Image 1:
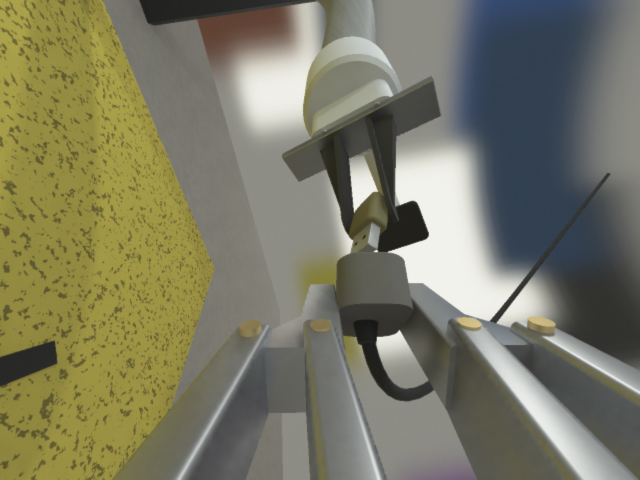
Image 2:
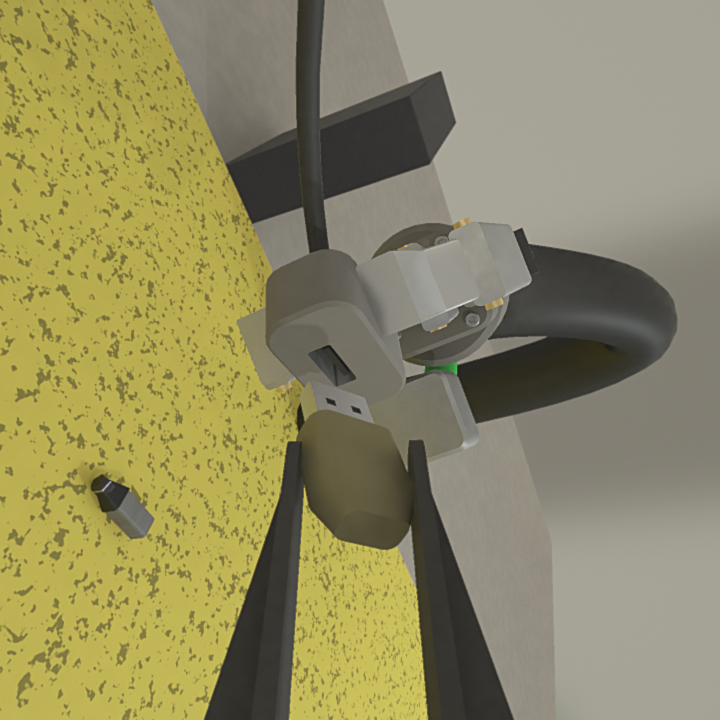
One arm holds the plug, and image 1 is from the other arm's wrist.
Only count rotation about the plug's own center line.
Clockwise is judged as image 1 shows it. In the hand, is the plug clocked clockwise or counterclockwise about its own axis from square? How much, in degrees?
Counterclockwise, 29.7°
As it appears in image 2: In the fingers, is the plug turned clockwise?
Yes
